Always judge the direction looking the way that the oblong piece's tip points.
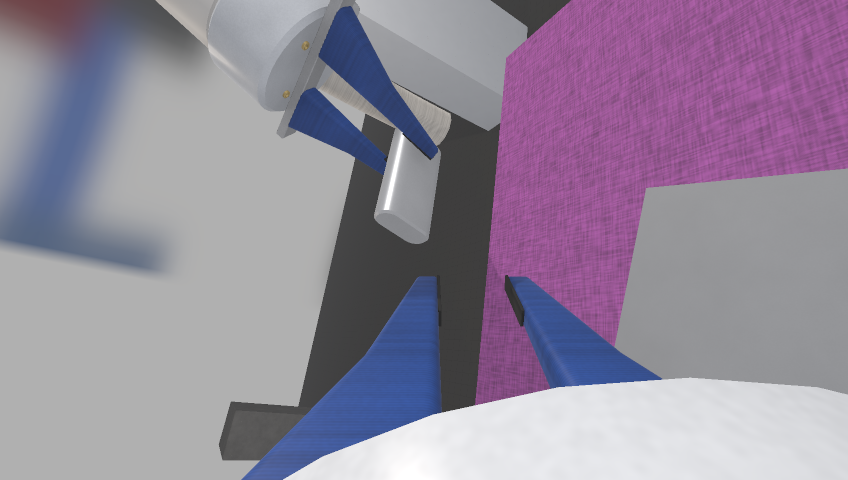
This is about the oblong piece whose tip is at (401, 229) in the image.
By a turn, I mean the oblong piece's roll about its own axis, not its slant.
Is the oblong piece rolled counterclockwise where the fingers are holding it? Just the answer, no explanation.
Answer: Yes
